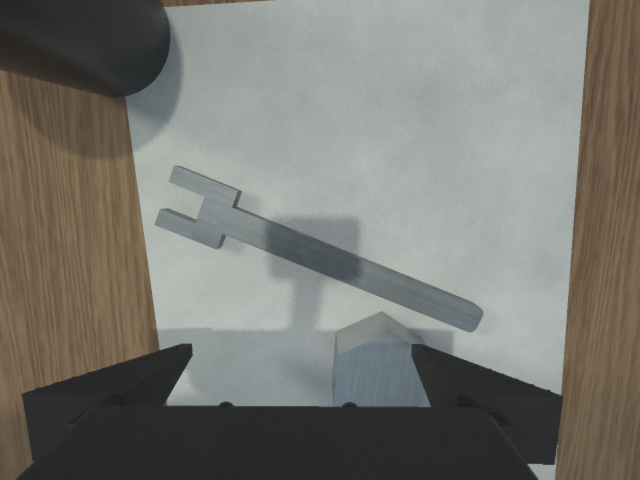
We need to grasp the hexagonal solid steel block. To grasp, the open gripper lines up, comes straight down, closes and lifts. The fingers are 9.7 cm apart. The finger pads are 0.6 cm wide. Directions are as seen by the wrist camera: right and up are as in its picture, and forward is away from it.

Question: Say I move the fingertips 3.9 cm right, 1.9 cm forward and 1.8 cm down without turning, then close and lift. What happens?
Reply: It's held firmly, and lifts cleanly.
